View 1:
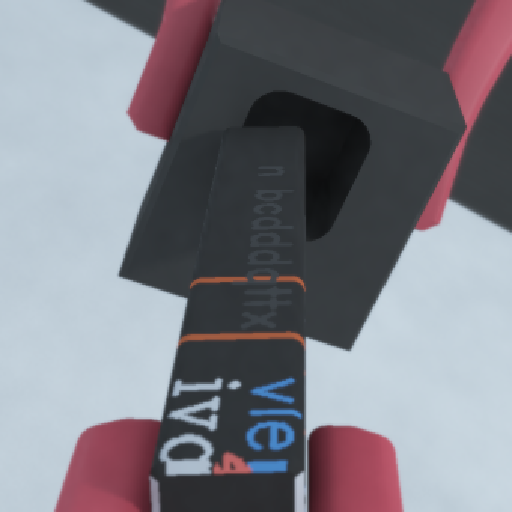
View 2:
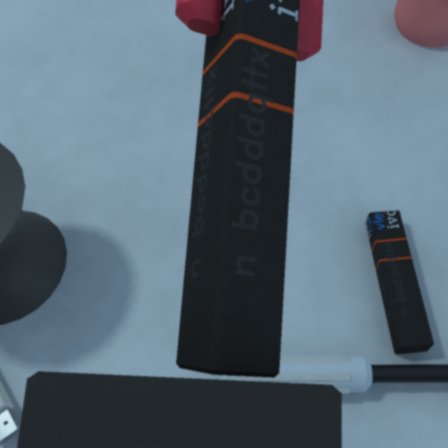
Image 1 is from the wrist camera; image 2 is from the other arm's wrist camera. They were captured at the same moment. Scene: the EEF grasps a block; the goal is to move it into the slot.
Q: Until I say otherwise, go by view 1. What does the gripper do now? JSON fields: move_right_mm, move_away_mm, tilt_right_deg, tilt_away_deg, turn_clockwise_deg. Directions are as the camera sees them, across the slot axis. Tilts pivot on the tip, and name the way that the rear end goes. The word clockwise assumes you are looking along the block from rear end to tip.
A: {"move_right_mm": 4.1, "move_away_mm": -0.7, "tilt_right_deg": 0, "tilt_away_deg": 4, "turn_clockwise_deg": 23}
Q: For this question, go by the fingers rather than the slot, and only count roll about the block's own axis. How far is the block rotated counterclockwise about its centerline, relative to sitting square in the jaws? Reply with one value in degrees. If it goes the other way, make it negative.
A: 4
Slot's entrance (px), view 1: (292, 168)
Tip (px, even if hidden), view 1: (264, 175)
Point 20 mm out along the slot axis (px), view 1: (290, 241)
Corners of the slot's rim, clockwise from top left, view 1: (262, 81), (381, 126), (321, 250), (206, 210)
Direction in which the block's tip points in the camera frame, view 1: [-0.06, -0.30, 0.95]
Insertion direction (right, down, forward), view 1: [-0.05, -0.37, 0.93]
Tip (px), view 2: (224, 372)
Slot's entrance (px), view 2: (201, 379)
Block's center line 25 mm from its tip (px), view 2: (236, 222)
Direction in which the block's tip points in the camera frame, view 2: [-0.07, 0.98, -0.19]
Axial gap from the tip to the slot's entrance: 1.2 mm
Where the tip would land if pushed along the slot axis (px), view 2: (224, 380)
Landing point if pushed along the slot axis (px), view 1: (265, 171)
